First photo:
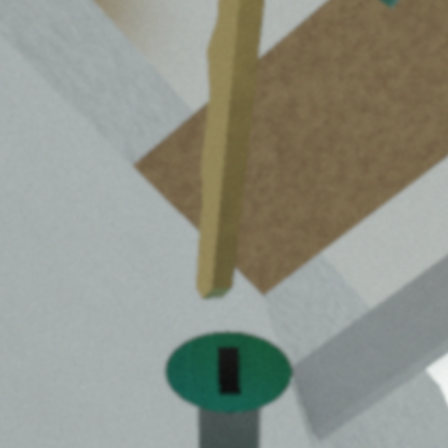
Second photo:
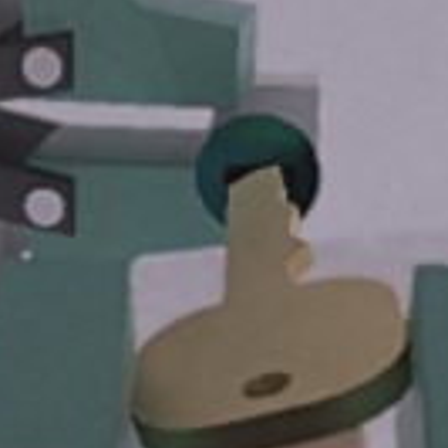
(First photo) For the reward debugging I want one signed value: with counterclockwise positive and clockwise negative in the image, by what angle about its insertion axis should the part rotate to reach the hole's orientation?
-15°

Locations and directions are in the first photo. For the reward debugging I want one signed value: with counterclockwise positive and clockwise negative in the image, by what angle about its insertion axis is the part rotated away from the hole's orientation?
15°

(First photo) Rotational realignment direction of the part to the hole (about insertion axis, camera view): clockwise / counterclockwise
clockwise

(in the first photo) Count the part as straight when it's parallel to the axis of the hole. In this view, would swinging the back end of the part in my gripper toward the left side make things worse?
No

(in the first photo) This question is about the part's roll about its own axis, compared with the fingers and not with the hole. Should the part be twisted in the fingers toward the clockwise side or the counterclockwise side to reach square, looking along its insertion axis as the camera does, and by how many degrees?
the clockwise side, 15 degrees

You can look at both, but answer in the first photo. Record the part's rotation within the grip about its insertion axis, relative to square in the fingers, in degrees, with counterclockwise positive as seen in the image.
+15°

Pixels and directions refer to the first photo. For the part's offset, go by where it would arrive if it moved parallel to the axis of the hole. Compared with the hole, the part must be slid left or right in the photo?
Right

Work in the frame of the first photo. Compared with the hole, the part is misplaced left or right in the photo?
Left

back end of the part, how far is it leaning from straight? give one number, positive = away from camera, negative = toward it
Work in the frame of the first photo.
+3°

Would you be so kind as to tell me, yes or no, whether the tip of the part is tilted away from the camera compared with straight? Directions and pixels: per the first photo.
No

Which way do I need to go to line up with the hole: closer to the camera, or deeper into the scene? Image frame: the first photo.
Closer to the camera.

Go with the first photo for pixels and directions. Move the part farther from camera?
No

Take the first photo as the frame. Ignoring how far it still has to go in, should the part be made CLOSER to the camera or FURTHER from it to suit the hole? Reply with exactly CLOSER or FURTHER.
CLOSER
